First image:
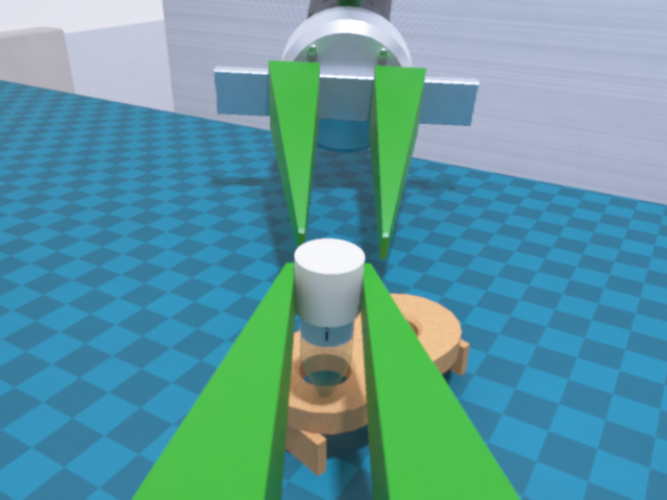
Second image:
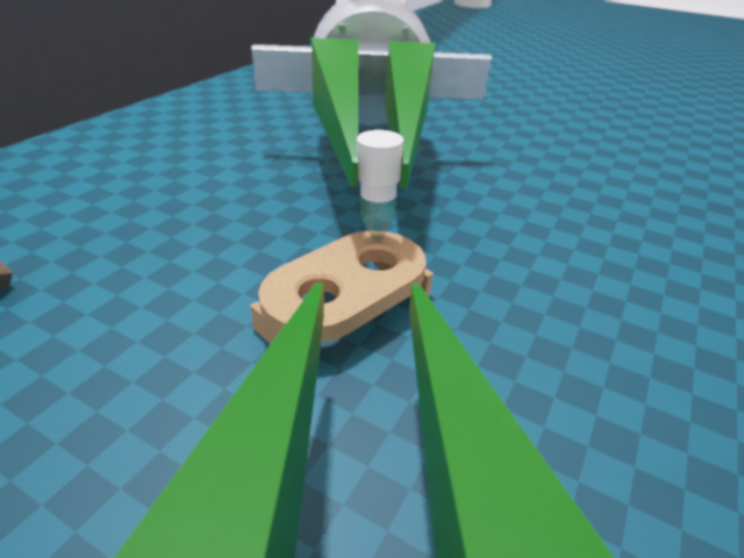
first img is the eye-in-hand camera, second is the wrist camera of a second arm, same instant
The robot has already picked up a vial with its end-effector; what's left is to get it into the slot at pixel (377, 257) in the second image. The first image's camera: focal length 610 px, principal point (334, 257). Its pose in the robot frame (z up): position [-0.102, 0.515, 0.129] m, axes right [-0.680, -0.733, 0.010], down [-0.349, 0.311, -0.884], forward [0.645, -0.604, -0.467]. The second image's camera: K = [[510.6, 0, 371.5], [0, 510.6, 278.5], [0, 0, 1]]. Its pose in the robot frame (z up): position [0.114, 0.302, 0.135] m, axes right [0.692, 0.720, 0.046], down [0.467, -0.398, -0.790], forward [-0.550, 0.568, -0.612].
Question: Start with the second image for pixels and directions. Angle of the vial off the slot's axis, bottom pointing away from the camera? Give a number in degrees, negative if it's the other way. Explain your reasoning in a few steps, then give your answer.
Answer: Bottom at (377, 240)
30 mm back along its center line: (379, 172)
If it were straight, that would be at (381, 173)
The difference has a component of 1.2 px farther from the camera
At about 1.19 px/mm, that's 1.2 / 1.19 = 1.0 mm
Its back end leans asin(1.0 / 30) = 2° that way, so its bottom points closer to the camera
Answer: -2
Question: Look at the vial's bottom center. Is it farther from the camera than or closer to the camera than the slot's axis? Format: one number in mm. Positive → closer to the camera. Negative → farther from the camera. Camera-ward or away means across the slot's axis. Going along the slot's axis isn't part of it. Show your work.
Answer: The second image: bottom at (377, 240), slot at (377, 257)
The first image: bottom at (324, 393), slot at (325, 366)
Let g be the gap along the axis, d the offset away from the second image's camera, and s the offset to the right in the second image
s ≈ -0.7 mm
In the second image it looks 7.0 mm out along the axis: 0.82 g + 0.58 d = 7.0
In the first image it looks -7.1 mm out along the axis: 0.79 g - 0.61 d + 0.04 s = -7.1
Solving: g = 0.2 mm, d = 11.8 mm
Answer: -11.8
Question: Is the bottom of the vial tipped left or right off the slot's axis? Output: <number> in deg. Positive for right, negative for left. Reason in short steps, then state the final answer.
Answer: Bottom at (377, 240)
30 mm back along its center line: (379, 172)
If it were straight, that would be at (381, 173)
The difference has a component of 2.2 px left
At about 2.67 px/mm, that's 2.2 / 2.67 = 0.8 mm
Its back end leans asin(0.8 / 30) = 2° that way, so its bottom points right
Answer: 2
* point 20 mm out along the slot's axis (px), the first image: (325, 307)
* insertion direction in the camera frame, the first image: [-0.01, 0.88, 0.47]
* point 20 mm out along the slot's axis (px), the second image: (380, 213)
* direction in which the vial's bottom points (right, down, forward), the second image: [-0.02, 0.81, 0.58]
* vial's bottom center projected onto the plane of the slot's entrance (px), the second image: (377, 240)
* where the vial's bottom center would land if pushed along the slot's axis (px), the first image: (324, 393)
